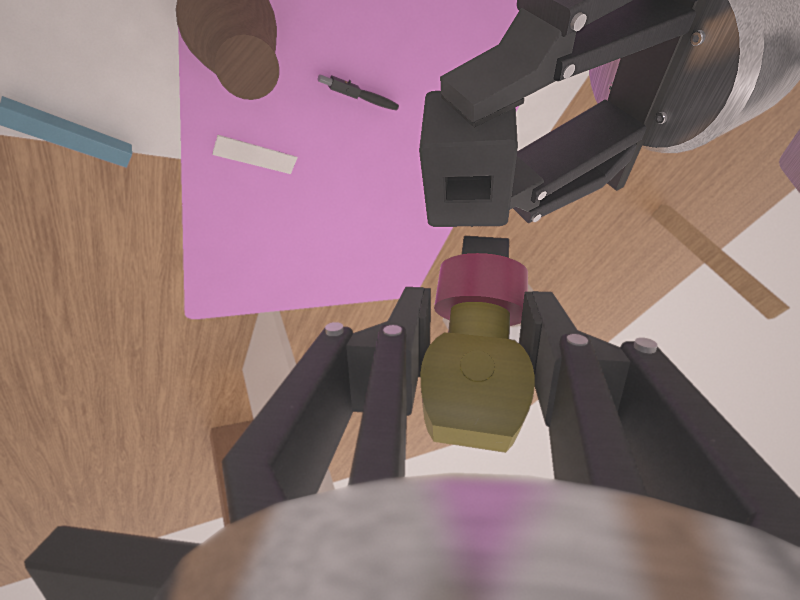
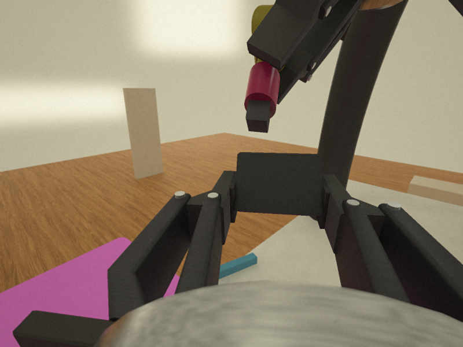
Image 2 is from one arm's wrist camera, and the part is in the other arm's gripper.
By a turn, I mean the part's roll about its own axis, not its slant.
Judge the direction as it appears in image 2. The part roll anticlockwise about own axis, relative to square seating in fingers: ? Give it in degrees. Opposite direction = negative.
0
